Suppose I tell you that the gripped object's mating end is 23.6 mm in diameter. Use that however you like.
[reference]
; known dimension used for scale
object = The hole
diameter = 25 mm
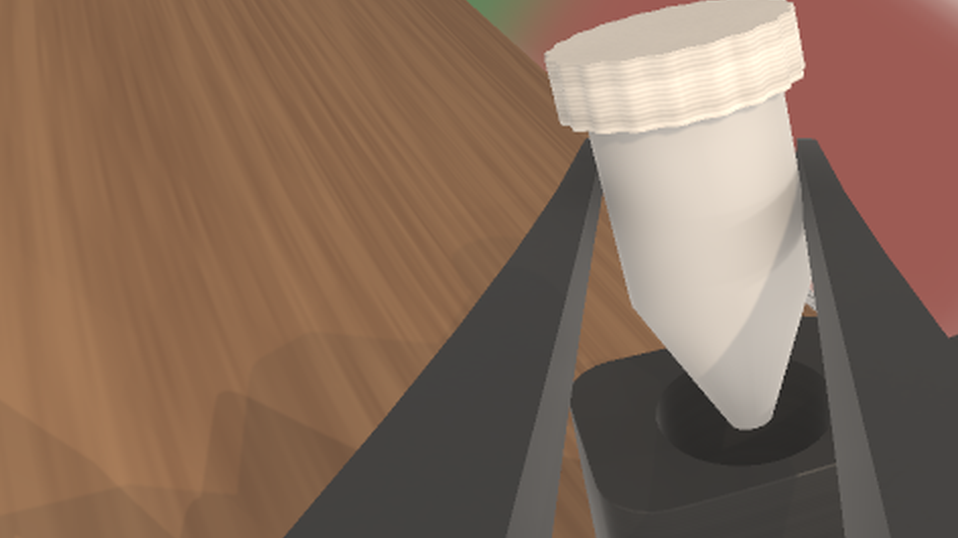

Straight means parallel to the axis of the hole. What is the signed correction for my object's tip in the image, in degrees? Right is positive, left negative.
-7°

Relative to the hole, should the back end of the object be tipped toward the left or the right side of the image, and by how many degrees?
Toward the right side, 7 degrees

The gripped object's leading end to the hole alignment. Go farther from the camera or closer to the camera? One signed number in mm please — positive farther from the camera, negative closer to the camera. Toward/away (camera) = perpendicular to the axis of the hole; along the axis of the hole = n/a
3.2

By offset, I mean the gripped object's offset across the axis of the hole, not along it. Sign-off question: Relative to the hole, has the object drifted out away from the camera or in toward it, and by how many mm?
In toward the camera, 3.2 mm

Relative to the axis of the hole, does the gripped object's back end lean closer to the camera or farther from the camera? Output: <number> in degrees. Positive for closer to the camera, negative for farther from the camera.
-5

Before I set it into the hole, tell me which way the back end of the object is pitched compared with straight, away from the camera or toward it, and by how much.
Away from the camera by 5°

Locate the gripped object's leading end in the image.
(750, 416)

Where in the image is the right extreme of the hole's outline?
(835, 399)

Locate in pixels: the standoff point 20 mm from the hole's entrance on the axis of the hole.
(737, 283)

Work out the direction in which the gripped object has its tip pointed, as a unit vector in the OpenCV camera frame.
[0.20, 0.93, 0.29]

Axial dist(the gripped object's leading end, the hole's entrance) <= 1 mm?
Yes

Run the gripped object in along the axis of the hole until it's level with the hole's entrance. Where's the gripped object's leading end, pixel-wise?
(751, 420)
